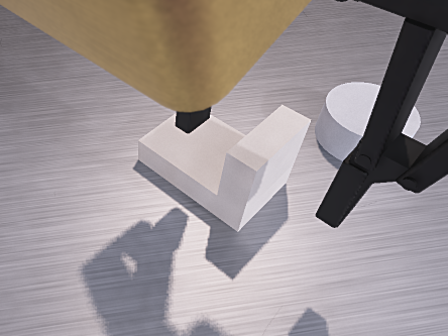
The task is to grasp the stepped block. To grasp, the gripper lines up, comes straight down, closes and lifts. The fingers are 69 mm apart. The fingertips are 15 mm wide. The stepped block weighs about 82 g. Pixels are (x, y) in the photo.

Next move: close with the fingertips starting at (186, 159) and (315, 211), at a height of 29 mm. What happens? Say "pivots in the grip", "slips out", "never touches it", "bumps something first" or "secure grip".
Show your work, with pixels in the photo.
Way in: clear.
The fingers overlap it by 22 mm from their tips.
Width at the pads: 19 mm
Once gripped, the pads press on it head-on.
Weight: about 82 g
Center of mass: (226, 160), 26 mm horizontally from the middle of where it's gripped
The pads can hold that.
Answer: secure grip
